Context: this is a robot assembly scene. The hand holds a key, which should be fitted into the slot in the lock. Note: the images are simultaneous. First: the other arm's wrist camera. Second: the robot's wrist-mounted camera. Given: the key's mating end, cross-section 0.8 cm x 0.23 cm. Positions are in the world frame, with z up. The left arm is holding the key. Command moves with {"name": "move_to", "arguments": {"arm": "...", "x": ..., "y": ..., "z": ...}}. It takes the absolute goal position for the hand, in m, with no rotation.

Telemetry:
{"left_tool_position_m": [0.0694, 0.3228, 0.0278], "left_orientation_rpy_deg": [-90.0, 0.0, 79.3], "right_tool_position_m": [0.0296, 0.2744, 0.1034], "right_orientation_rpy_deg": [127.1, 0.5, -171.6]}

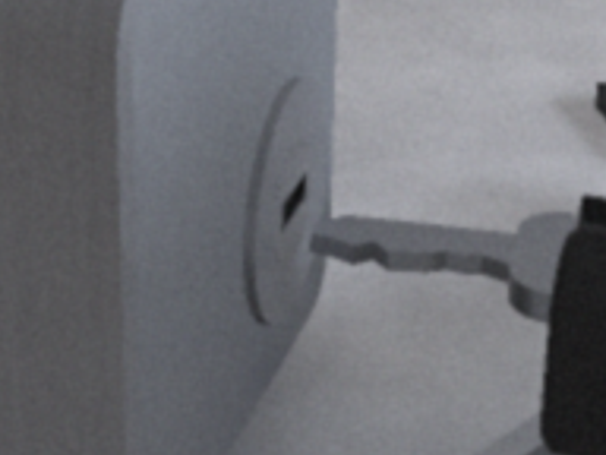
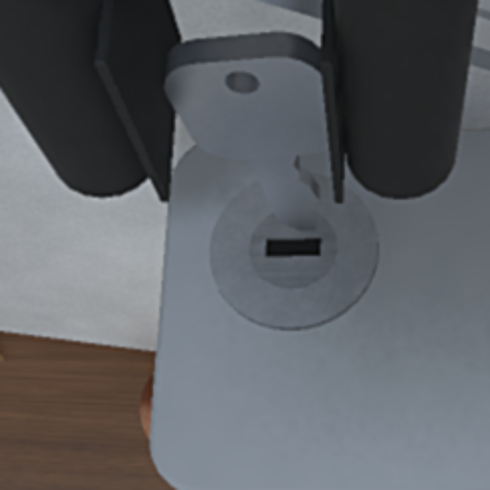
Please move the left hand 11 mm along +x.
{"name": "move_to", "arguments": {"arm": "left", "x": 0.0804, "y": 0.3228, "z": 0.0278}}
